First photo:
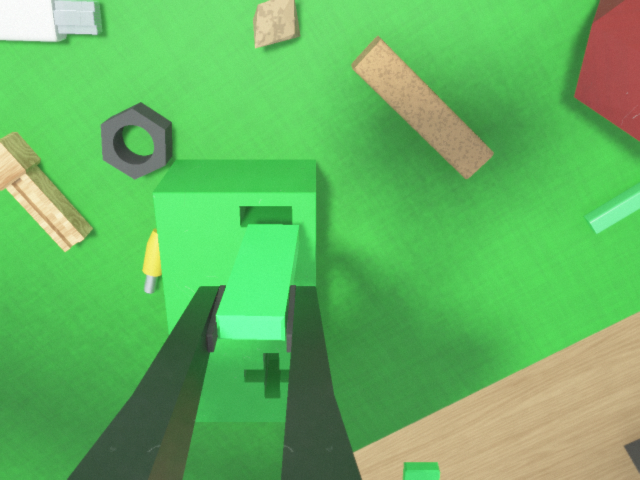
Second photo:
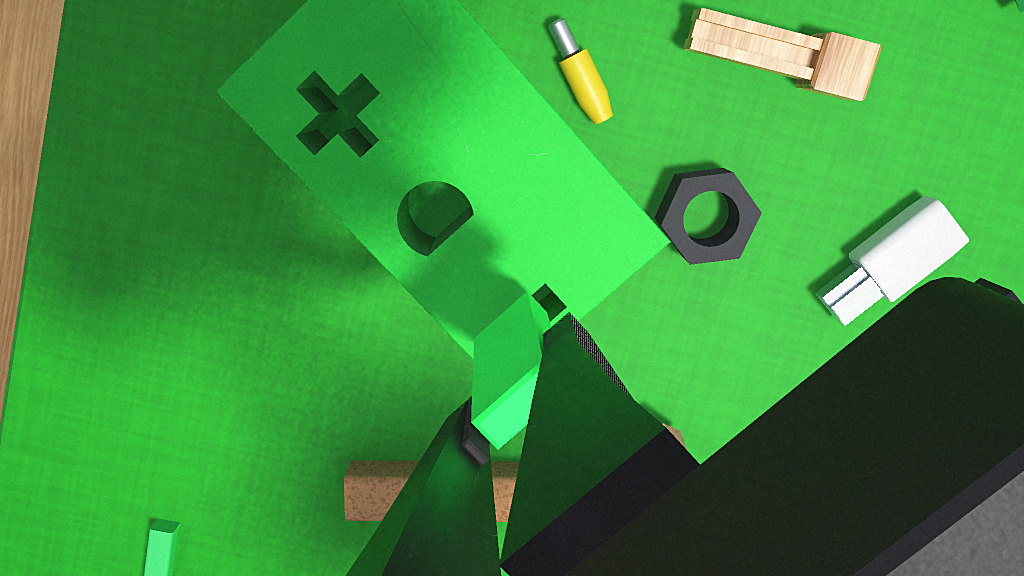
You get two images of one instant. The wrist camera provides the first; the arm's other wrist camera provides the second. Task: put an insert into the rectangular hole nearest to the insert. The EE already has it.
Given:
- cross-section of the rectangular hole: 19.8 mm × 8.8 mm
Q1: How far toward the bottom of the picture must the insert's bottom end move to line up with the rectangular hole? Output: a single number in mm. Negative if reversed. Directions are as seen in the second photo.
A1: 0
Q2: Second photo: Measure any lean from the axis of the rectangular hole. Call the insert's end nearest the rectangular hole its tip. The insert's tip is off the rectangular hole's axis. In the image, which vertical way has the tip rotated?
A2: Down
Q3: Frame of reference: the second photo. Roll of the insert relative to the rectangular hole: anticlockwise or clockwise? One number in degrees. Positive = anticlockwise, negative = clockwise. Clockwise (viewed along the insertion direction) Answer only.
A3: 0.0
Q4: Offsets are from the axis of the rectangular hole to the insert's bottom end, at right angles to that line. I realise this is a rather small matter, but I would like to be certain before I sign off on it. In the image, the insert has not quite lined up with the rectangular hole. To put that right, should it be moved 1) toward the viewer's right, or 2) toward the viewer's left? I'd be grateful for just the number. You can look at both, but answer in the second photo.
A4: 1
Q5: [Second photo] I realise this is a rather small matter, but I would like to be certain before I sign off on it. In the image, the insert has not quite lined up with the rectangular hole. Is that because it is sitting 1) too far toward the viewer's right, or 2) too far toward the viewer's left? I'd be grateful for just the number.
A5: 2
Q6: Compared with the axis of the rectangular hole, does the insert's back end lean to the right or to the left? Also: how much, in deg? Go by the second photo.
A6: right, 1.4°
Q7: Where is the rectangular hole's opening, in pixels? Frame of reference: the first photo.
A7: [266, 216]
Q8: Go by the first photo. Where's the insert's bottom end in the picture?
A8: [274, 233]
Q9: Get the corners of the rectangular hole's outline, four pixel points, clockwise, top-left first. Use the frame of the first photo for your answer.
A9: [239, 205], [292, 205], [292, 227], [240, 227]
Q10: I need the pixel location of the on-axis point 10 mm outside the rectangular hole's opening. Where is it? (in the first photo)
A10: [264, 227]
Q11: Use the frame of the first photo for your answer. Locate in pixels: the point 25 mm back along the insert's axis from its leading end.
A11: [266, 263]
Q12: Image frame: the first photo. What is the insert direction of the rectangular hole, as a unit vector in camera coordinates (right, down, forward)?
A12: [0.00, -0.41, 0.91]
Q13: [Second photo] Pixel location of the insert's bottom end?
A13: [510, 324]
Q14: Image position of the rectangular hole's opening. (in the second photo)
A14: [528, 319]
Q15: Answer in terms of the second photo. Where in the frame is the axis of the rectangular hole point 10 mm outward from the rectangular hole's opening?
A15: [529, 329]
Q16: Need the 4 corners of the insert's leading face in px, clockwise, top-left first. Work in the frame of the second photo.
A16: [479, 337], [526, 295], [541, 311], [494, 353]
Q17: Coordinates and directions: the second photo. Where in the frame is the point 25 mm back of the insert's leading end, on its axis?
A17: [513, 350]
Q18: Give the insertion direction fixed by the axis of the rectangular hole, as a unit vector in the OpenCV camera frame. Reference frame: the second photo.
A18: [-0.01, -0.23, 0.97]
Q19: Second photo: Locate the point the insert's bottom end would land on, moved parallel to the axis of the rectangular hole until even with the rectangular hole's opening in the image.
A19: [510, 317]
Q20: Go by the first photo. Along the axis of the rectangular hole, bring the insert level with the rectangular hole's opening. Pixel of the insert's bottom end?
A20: [275, 225]
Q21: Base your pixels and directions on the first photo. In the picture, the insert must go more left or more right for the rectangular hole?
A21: More left
